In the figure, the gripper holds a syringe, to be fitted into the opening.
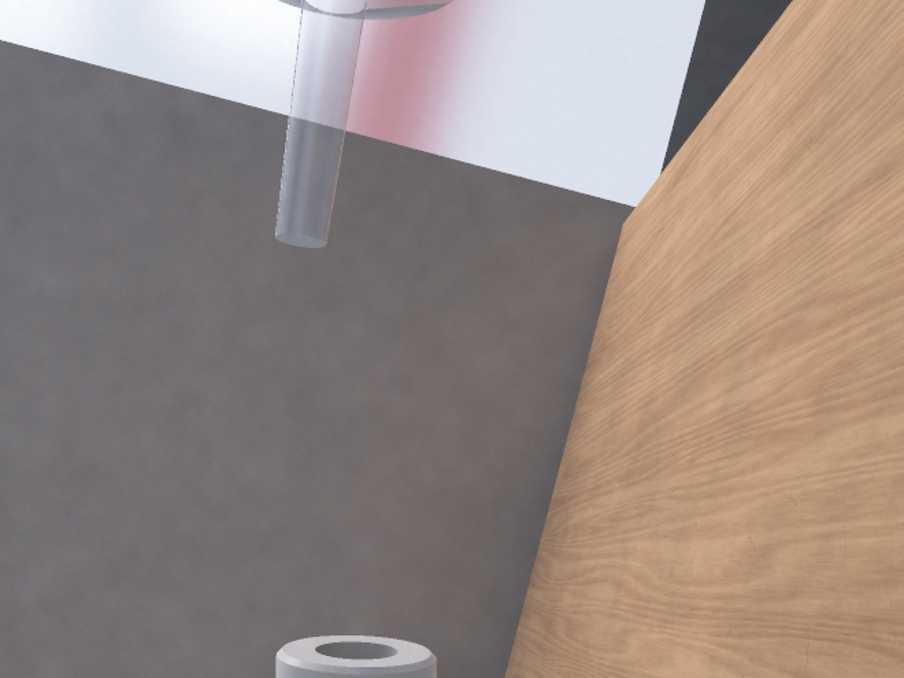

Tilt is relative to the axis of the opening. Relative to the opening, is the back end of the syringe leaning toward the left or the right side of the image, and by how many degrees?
Toward the right side, 6 degrees
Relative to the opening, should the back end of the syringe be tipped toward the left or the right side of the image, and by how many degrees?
Toward the left side, 6 degrees
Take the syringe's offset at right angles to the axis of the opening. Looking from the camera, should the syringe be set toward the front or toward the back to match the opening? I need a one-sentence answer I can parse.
It should be set toward the front.
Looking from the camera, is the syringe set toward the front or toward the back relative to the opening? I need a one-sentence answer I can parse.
It is set toward the back.
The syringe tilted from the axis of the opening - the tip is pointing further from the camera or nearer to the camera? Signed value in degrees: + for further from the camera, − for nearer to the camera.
-4
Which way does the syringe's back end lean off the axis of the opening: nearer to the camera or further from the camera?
Further
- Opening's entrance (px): (356, 650)
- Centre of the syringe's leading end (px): (300, 241)
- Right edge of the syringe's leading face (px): (326, 244)
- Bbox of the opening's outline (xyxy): [315, 641, 398, 659]
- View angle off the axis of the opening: 78°
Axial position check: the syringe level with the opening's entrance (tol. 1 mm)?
No
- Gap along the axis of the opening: 30.2 mm
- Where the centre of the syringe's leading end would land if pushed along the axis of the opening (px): (291, 632)
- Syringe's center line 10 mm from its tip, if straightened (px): (303, 107)
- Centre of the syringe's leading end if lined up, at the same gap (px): (368, 230)
